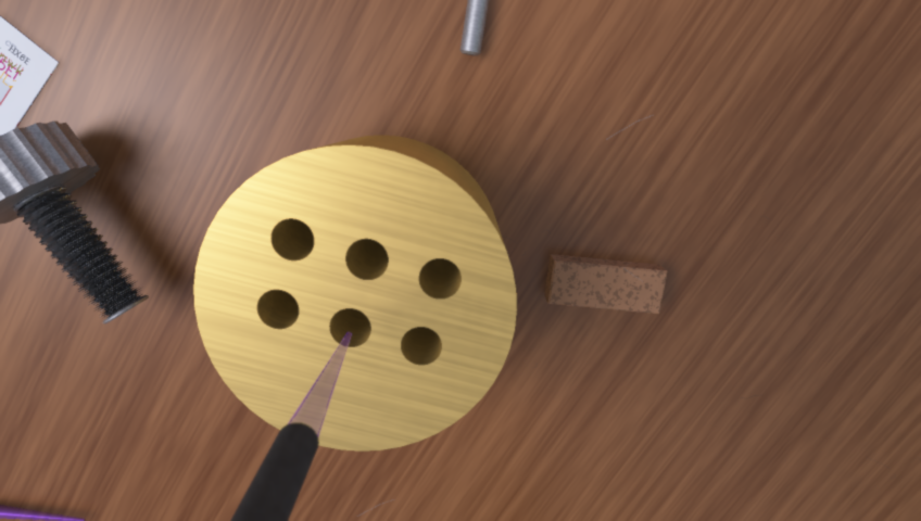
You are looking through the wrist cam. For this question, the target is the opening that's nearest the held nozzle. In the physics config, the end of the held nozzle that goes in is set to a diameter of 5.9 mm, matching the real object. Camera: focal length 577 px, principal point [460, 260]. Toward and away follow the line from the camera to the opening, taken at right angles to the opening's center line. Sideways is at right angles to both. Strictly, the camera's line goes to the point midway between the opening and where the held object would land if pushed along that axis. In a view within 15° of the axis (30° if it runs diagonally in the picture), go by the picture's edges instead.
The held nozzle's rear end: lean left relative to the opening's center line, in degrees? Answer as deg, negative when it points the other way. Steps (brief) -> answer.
Tip at [349, 333]
50 mm back along its center line: [290, 456]
If it were straight, that would be at [290, 453]
The difference has a component of 1.6 px right
At about 6.4 px/mm, that's 1.6 / 6.4 = 0.2 mm
Its rear end leans asin(0.2 / 50) = 0° that way
Answer: 0
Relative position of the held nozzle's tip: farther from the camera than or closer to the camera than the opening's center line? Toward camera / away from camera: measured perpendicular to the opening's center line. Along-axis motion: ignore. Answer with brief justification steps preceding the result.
Tip at [349, 333], opening at [350, 327]
Gap along the axis ≈ 8.4 mm
Pushed straight in, it lands at [355, 321]
Its miss has a component of 7.8 px closer to the camera
Scale that way ≈ 3.65 px/mm
Offset = 7.8 / 3.65 = 2.1 mm
Answer: Closer
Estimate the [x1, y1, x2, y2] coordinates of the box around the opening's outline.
[329, 308, 371, 347]
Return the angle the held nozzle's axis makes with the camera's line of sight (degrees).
25°
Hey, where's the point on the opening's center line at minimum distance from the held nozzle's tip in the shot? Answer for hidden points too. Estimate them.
[344, 340]
